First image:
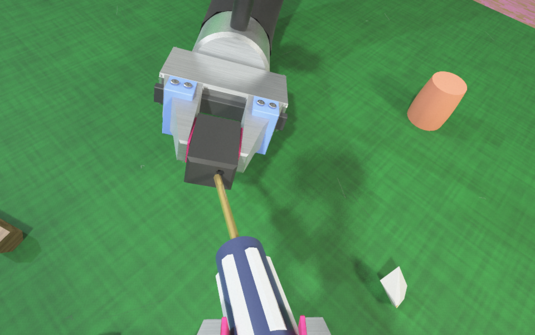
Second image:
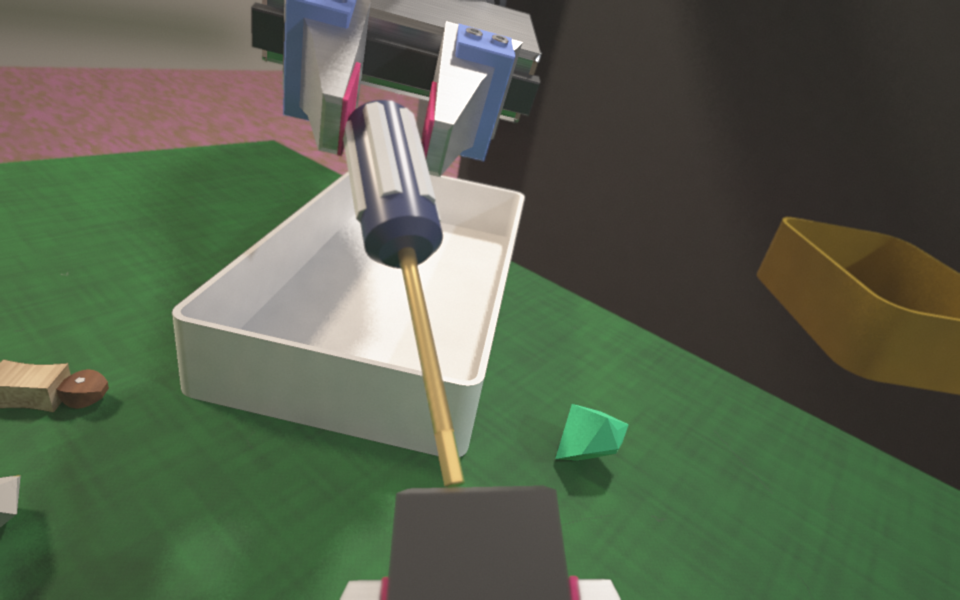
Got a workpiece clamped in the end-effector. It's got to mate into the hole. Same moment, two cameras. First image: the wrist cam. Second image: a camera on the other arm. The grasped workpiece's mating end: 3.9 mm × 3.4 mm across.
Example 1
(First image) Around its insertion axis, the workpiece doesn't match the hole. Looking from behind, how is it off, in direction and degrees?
Counter-clockwise by 15.0°

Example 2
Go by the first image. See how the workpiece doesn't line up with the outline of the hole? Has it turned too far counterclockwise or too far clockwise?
counterclockwise

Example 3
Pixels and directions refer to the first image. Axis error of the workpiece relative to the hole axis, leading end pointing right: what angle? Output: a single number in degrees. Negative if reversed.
-13.0

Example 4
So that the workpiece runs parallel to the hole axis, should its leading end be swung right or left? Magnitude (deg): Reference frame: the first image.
right, 13.0°

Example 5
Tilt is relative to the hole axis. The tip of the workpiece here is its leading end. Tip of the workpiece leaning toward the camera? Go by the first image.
No

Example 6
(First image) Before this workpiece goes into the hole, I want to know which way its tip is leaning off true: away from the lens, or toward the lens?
Away from the lens
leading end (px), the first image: (217, 176)
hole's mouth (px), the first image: (220, 173)
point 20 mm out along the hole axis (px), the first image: (216, 201)
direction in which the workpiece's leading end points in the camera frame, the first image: [-0.29, -0.50, 0.82]
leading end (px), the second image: (455, 485)
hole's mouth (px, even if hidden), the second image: (447, 500)
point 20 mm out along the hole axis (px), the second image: (449, 408)
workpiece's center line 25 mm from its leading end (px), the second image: (429, 363)
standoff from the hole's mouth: 3 mm
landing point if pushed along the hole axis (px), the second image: (455, 500)
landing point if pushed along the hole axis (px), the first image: (217, 172)
